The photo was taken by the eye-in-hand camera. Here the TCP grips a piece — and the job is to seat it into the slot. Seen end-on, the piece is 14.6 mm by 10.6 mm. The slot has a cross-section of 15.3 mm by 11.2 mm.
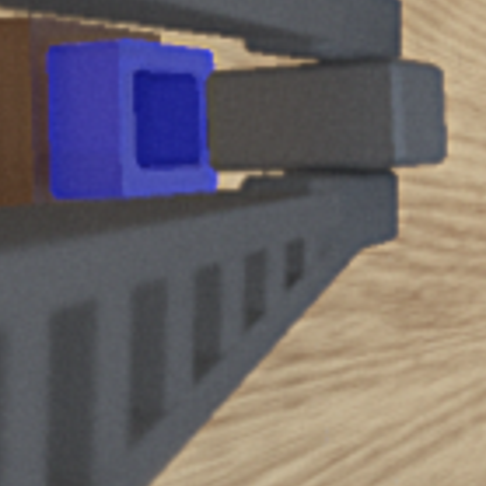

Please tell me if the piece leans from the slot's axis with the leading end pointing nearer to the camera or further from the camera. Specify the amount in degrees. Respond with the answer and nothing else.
0 deg

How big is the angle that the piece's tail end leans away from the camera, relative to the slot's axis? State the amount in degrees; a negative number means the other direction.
0

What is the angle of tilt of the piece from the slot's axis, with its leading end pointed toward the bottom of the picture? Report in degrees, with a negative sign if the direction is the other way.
0

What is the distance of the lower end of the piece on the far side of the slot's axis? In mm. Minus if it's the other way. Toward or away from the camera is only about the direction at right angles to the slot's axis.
-7

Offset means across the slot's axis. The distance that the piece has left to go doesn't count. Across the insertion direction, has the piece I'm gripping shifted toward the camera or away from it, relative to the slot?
It has shifted toward the camera.

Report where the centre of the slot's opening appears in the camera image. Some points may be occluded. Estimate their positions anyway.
(171, 118)

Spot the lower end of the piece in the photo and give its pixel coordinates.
(236, 122)

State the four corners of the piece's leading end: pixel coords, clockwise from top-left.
(204, 78), (262, 82), (265, 162), (207, 166)

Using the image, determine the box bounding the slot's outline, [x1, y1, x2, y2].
[135, 68, 204, 167]

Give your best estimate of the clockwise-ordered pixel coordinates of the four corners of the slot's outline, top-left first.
(135, 68), (201, 74), (204, 163), (138, 167)

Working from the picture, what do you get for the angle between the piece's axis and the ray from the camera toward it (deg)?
62

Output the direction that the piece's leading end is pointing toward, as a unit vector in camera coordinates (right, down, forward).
[-0.88, 0.07, 0.48]

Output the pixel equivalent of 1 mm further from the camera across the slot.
4.4

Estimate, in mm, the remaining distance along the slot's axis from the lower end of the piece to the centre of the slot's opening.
13 mm

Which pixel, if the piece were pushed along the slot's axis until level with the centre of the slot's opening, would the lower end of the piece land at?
(138, 127)

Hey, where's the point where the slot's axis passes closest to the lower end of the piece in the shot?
(266, 113)
